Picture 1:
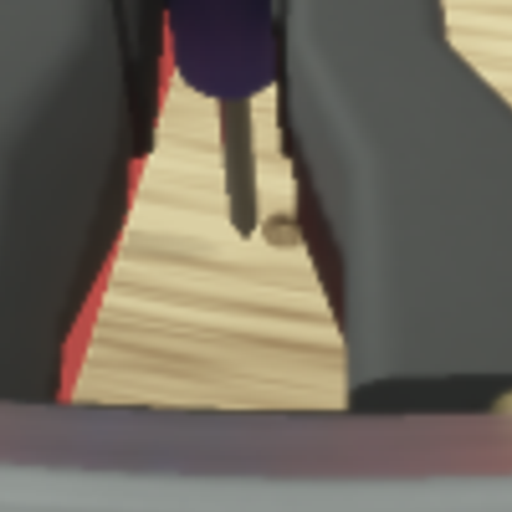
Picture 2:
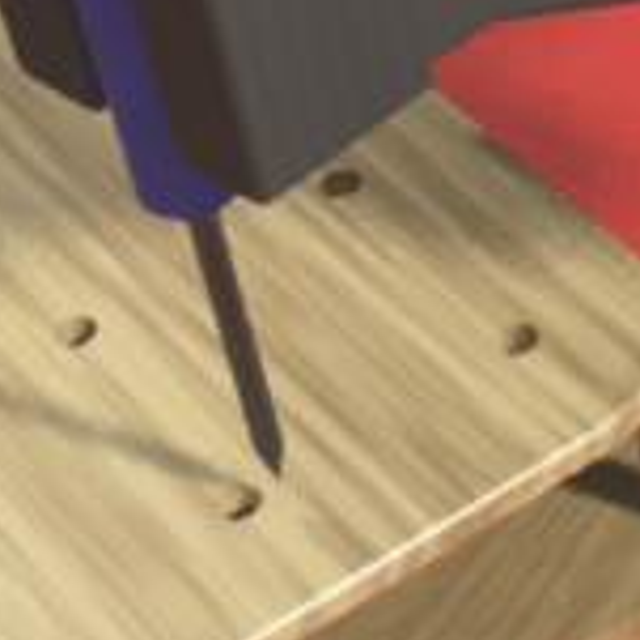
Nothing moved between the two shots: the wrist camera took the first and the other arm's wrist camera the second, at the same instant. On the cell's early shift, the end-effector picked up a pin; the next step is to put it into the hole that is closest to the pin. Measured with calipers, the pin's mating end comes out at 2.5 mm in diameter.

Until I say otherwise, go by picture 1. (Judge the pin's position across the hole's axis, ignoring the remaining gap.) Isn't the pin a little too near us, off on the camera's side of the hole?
Yes
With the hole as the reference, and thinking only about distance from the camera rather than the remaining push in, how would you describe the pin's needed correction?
Further from the camera
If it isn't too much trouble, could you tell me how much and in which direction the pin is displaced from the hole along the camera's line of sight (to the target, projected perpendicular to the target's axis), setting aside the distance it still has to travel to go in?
2 mm toward the camera
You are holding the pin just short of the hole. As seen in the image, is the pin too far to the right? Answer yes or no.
No
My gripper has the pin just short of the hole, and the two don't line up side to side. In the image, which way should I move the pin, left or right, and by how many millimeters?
Right, 3 mm
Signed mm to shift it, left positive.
-3 mm
